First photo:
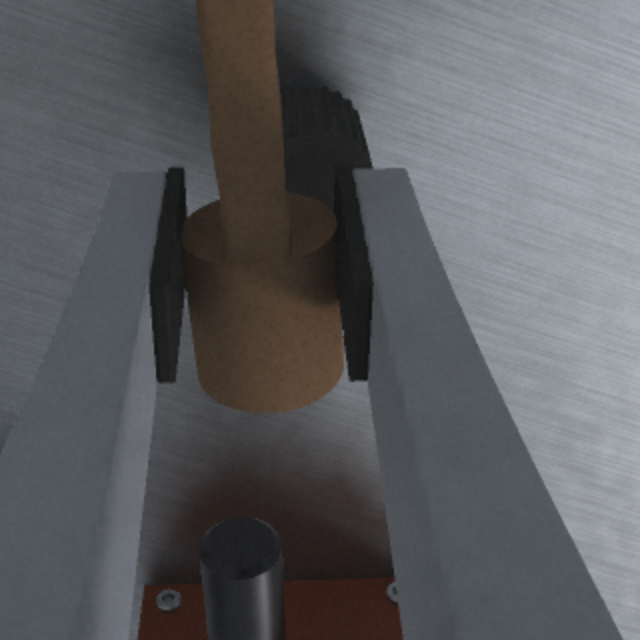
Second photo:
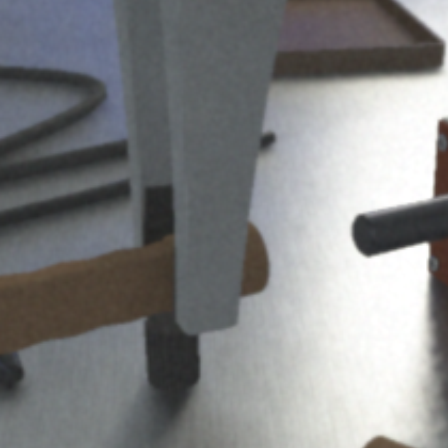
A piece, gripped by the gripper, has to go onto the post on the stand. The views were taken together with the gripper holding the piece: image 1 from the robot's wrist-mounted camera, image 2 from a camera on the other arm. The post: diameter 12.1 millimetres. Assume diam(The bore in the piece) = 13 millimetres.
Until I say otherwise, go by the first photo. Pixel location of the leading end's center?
[270, 367]
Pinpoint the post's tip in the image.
[240, 542]
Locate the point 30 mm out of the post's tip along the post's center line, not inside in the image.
[227, 371]
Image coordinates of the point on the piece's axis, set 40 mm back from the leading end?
[244, 82]
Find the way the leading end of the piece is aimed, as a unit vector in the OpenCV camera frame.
[0.09, 0.89, 0.45]
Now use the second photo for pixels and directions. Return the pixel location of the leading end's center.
[251, 255]
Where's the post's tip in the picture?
[360, 236]
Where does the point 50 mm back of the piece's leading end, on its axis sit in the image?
[64, 300]
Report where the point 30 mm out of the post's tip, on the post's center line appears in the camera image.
[259, 260]
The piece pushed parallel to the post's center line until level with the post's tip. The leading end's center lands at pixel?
[349, 233]
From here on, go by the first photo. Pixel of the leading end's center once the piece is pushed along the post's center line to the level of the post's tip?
[279, 533]
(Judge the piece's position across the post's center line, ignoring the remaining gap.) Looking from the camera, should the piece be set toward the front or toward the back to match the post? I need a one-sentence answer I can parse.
It should be set toward the front.
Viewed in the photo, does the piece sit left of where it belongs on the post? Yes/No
No
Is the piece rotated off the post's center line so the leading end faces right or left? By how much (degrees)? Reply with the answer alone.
Right, 2°
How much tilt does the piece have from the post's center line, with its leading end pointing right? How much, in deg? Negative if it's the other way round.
2
